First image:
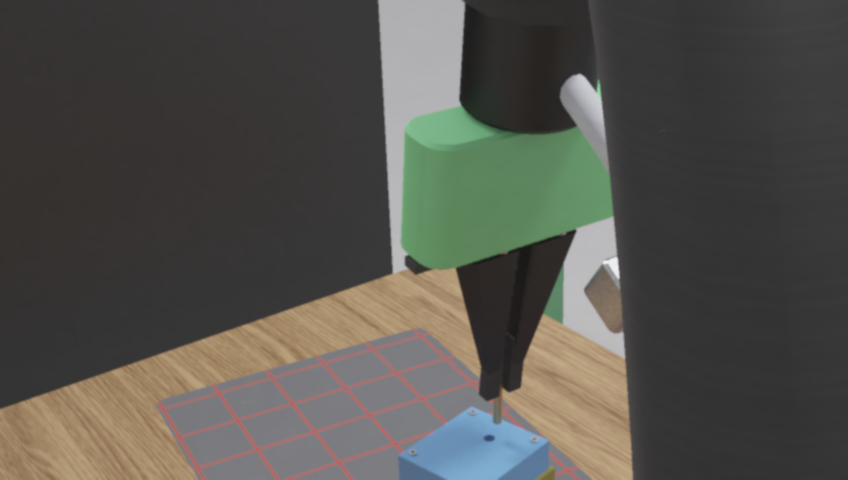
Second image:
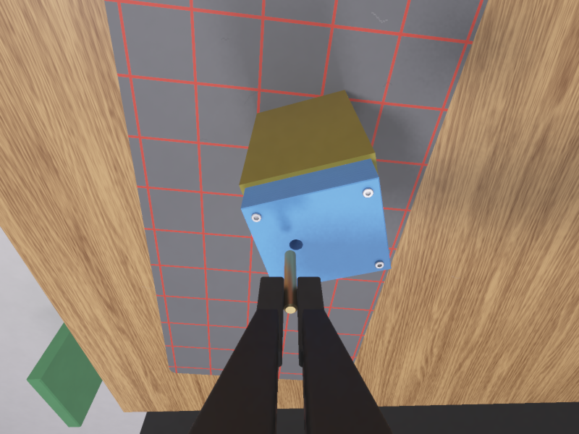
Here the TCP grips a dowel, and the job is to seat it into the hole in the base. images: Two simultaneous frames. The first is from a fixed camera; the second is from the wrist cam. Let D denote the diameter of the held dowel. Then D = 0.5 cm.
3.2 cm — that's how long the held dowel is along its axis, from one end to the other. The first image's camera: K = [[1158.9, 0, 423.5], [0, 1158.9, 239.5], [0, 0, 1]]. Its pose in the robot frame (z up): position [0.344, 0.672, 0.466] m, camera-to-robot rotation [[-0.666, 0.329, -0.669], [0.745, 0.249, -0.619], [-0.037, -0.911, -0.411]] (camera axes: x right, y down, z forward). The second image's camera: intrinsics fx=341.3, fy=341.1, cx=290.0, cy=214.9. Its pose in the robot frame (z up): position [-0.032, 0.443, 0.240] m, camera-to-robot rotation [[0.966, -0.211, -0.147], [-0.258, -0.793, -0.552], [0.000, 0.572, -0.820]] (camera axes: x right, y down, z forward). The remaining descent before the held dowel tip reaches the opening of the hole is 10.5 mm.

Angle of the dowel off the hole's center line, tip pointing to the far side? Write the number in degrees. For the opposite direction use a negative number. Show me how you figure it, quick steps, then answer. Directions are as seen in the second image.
Tip at [290, 253]
30 mm back along its center line: [290, 305]
If it were straight, that would be at [290, 308]
The difference has a component of 2.6 px to the near side
At about 1.84 px/mm, that's 2.6 / 1.84 = 1.4 mm
Its tail end leans asin(1.4 / 30) = 3° that way, so its tip points to the far side
Final answer: 3

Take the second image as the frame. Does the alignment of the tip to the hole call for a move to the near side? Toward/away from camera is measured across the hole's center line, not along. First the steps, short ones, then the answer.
The second image: tip at [290, 253], hole at [296, 244]
The first image: tip at [497, 422], hole at [489, 438]
Let g be the gap along the axis, d the offset away from the second image's camera, and s the offset to the right in the second image
s ≈ -2.7 mm
In the second image it looks 3.8 mm out along the axis: 0.64 g + 0.77 d + 0.01 s = 3.8
In the first image it looks 4.4 mm across the axis (right is positive): -0.59 d - 0.81 s = 4.4
Solving: g = 10.5 mm, d = -3.8 mm
Final answer: No

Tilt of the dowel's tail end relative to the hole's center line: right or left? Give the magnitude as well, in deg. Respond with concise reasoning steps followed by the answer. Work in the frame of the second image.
Tip at [290, 253]
30 mm back along its center line: [290, 305]
If it were straight, that would be at [290, 308]
The difference has a component of 0.5 px right
At about 2.76 px/mm, that's 0.5 / 2.76 = 0.2 mm
Its tail end leans asin(0.2 / 30) = 0° that way
Final answer: 0 deg
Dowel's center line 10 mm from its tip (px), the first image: [497, 406]
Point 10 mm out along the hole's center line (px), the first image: [488, 422]
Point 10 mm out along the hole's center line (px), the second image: [296, 259]
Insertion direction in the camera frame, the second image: [0.00, -0.57, 0.82]
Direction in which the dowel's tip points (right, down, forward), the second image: [-0.01, -0.53, 0.85]
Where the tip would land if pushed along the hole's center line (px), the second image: [290, 238]
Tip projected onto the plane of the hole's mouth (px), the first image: [497, 439]

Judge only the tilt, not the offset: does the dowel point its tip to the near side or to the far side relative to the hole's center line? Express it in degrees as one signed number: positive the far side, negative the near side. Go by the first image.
2
